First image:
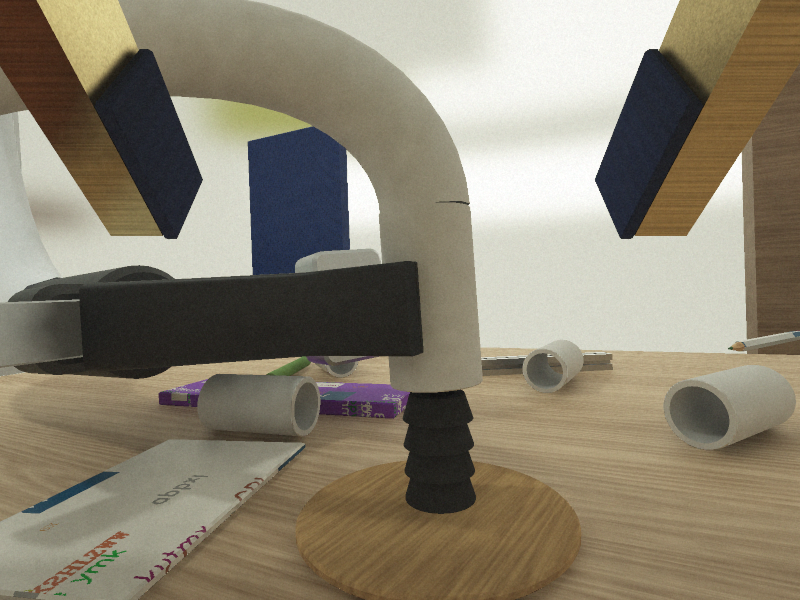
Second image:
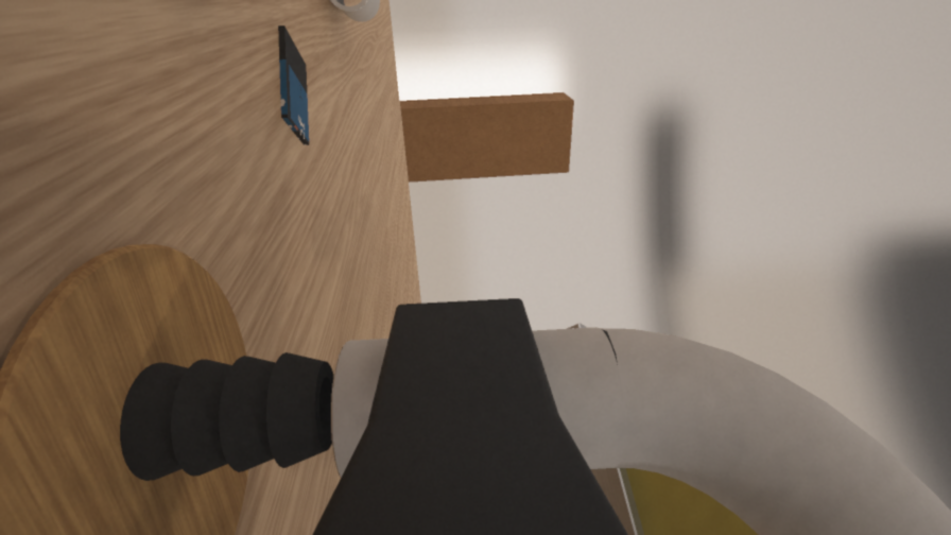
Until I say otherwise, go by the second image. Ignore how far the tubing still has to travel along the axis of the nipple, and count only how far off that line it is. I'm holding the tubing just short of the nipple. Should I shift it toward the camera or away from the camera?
I should shift it toward the camera.
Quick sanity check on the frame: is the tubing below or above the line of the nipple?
Below
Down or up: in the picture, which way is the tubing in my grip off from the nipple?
down
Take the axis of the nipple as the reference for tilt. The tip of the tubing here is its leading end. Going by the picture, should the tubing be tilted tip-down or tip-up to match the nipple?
tip-down
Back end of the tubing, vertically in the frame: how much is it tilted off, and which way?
2°, down
